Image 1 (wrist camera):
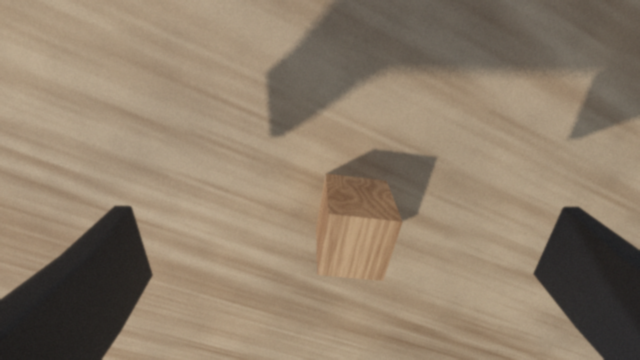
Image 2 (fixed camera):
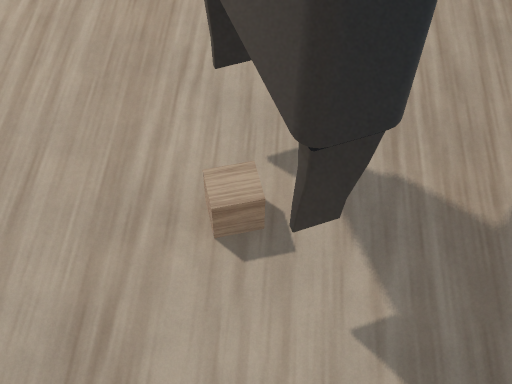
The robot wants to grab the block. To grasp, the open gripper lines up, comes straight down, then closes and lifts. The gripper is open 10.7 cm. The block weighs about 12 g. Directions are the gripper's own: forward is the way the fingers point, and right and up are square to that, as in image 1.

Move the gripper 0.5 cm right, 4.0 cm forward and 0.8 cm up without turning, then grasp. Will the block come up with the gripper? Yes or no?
No

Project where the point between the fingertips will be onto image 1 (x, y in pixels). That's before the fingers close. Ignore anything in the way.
(352, 153)

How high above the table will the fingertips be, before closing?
1.2 cm

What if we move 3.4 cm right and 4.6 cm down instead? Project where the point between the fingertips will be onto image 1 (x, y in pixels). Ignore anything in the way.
(440, 350)

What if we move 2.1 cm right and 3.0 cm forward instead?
(400, 185)

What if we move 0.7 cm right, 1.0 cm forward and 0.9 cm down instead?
(367, 246)

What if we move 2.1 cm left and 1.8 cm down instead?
(272, 292)

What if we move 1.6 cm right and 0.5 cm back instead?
(412, 255)

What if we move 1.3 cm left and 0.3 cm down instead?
(300, 253)

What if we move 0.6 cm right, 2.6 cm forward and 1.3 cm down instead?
(355, 222)

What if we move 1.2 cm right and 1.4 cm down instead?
(388, 281)
